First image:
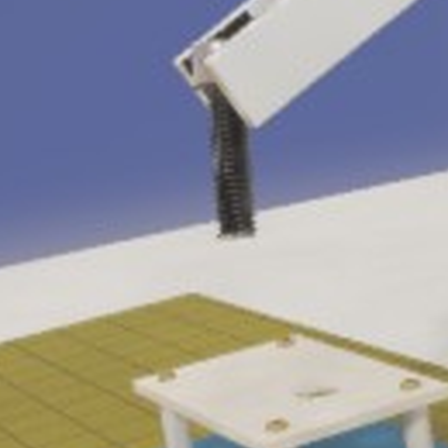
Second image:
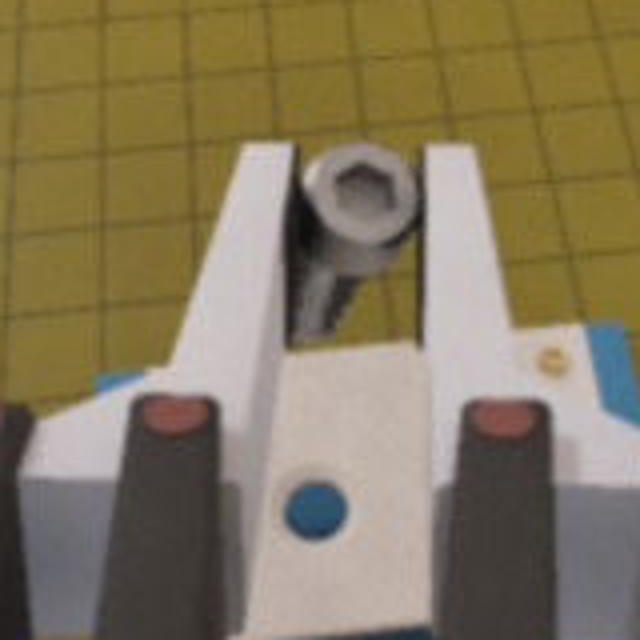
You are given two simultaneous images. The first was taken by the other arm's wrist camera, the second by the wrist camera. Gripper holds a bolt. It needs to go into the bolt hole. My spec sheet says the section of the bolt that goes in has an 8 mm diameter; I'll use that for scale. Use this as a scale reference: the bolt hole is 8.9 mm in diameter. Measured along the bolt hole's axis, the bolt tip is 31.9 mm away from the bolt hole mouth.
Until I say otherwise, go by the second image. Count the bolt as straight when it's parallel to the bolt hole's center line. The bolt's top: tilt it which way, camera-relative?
Away from the camera.
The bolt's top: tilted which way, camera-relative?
Toward the camera.
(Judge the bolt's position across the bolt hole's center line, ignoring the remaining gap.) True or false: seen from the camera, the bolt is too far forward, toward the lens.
False
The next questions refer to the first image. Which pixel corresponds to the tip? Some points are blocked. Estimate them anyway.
(237,237)
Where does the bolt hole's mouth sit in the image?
(319,387)
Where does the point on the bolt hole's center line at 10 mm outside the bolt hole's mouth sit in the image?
(311,337)
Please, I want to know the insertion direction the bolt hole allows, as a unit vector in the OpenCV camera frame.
[0.15, 0.97, 0.21]
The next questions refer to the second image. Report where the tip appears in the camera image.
(309,311)
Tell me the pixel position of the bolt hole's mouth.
(315,506)
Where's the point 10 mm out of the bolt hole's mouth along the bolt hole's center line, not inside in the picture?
(312,474)
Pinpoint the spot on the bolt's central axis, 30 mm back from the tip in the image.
(354,214)
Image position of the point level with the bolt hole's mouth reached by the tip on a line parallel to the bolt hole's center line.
(318,427)
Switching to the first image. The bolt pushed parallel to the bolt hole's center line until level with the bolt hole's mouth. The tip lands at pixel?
(264,401)
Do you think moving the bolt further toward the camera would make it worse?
Yes
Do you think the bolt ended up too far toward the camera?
Yes
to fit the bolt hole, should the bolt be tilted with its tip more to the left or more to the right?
right
